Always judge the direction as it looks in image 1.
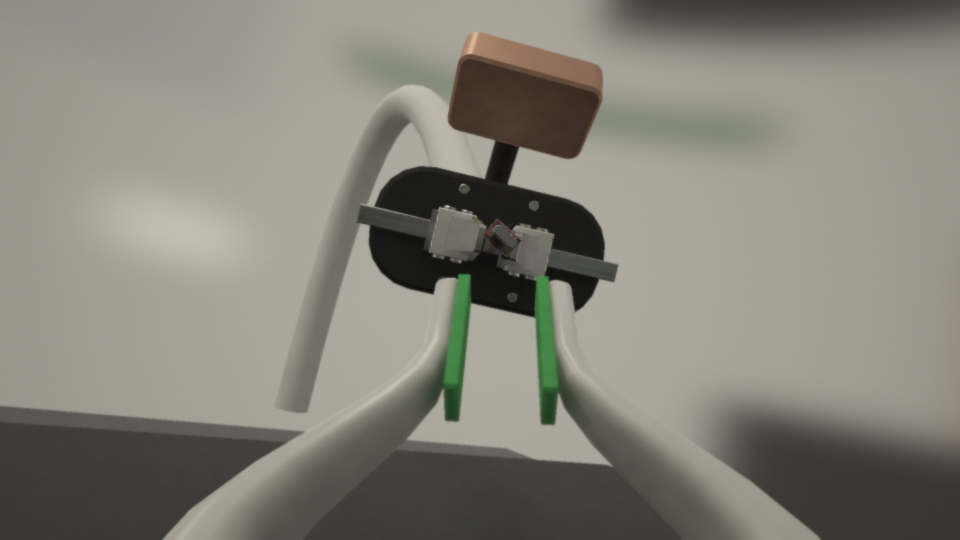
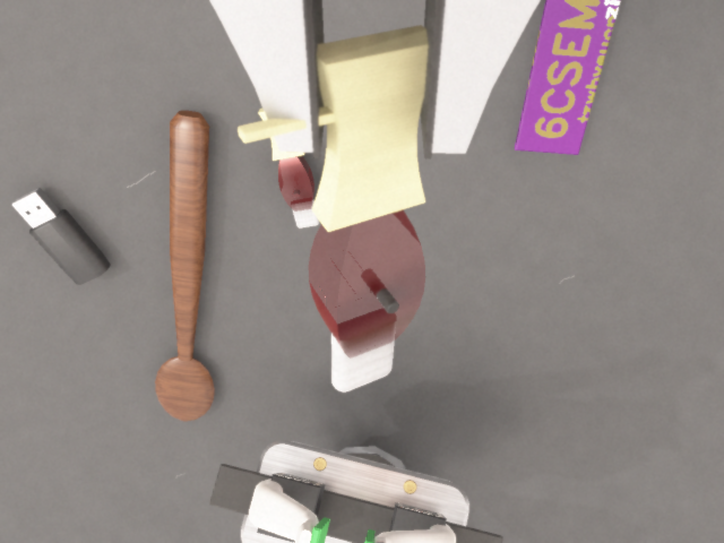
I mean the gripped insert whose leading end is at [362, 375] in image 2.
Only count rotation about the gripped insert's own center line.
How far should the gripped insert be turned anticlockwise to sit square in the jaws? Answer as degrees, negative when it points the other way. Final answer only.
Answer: 29
